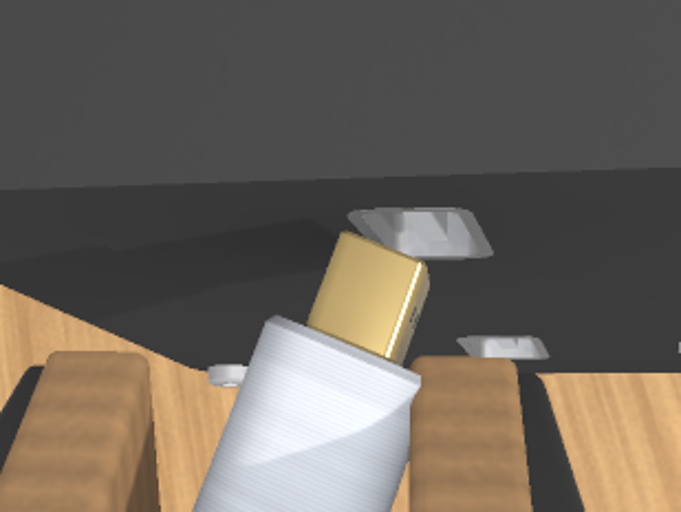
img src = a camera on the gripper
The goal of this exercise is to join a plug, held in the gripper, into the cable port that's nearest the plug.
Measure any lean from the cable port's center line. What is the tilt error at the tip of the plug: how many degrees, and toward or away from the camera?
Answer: 6° toward the camera
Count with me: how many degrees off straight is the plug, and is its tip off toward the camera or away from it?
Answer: 6 degrees, toward the camera.
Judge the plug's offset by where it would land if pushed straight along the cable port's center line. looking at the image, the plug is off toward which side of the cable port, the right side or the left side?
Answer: the left side
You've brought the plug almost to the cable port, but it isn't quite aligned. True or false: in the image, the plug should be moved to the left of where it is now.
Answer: False
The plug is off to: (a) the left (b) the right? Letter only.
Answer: a
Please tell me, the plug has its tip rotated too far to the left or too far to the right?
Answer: Too far to the right.
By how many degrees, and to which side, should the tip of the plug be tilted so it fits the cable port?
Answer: 21° to the left
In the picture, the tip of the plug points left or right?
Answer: right
